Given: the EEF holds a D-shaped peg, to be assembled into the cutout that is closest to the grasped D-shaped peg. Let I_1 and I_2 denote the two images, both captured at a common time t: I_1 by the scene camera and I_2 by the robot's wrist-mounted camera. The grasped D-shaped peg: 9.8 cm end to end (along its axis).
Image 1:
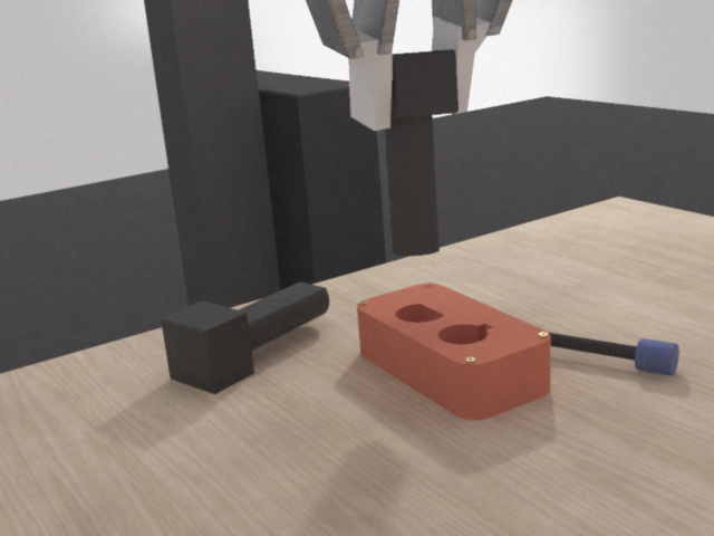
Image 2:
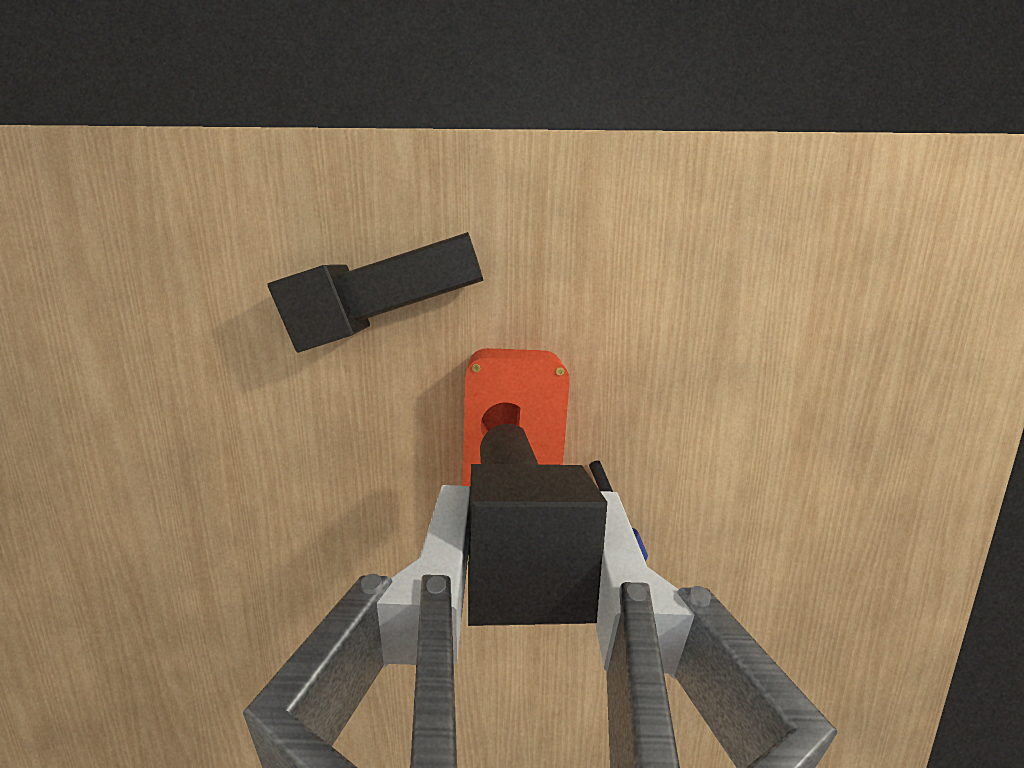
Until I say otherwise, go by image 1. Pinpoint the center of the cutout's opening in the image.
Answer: (420, 312)
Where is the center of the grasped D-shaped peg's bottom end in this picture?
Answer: (416, 250)
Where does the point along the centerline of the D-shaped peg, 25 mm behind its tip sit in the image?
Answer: (413, 201)
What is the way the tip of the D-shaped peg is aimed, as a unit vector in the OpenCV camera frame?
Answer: [0.07, 0.97, 0.23]
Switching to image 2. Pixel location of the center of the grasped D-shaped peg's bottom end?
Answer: (506, 449)
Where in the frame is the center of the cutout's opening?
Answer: (505, 425)
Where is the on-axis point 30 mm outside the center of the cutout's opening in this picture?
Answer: (506, 447)
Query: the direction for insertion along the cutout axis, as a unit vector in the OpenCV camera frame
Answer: [-0.03, -0.25, 0.97]
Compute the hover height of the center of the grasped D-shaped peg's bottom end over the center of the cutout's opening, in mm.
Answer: 34.0
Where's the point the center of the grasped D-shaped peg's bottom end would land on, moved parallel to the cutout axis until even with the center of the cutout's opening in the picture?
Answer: (505, 425)
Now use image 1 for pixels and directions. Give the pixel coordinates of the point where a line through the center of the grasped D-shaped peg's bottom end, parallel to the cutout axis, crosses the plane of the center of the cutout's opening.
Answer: (420, 312)
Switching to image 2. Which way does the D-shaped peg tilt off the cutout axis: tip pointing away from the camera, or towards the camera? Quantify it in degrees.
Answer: 4 degrees away
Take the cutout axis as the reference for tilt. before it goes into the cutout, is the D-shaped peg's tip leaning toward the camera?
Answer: no
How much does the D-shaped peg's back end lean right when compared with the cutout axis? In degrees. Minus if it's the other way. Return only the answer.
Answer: 3
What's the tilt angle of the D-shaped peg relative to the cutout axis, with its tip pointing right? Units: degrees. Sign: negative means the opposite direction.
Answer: -3
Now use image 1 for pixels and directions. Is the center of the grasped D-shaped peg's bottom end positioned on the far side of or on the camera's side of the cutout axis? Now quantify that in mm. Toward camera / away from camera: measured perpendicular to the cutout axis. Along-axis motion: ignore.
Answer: 0.2 mm to the far side
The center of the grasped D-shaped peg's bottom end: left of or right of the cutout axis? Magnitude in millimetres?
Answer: 0.1 mm left
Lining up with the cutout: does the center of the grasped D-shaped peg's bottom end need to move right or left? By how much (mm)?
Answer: 0.1 mm right
